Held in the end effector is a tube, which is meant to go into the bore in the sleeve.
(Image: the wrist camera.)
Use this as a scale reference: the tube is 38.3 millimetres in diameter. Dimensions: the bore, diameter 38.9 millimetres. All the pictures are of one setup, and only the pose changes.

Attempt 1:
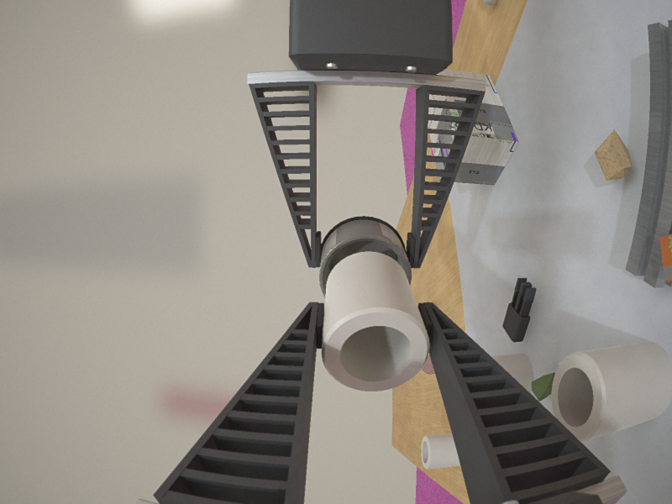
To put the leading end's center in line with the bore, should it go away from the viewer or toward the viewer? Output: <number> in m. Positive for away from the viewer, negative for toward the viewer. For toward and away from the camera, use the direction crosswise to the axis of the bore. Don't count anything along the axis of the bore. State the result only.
0.0000

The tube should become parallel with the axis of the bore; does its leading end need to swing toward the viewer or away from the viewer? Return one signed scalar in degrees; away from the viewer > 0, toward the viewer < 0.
0.0

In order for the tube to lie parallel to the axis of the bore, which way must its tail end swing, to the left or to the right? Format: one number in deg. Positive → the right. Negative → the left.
0.0

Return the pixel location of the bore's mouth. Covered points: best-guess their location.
x=365, y=279

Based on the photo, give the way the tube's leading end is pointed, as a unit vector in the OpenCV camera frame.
[0.01, -0.38, 0.92]

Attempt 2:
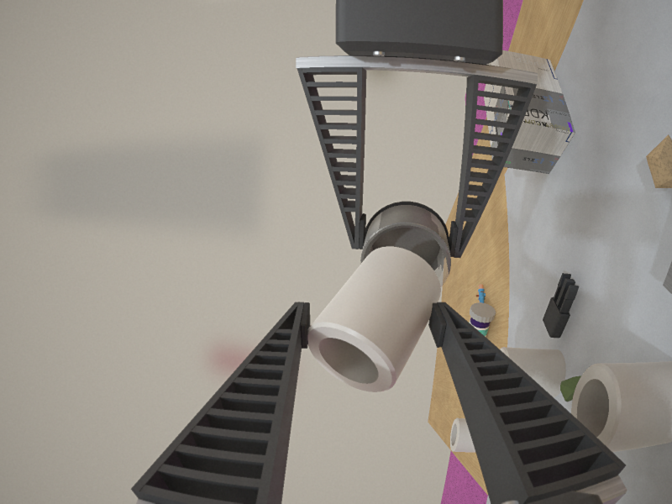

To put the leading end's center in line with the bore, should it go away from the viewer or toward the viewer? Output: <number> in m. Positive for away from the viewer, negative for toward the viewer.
0.0021

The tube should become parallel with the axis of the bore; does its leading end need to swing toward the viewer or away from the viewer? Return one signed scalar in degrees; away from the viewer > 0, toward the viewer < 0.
10.4

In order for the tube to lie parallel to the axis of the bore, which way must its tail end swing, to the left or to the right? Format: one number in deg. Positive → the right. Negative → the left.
21.2

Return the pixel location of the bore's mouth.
x=405, y=264

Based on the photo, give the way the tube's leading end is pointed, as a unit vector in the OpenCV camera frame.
[0.52, -0.56, 0.65]
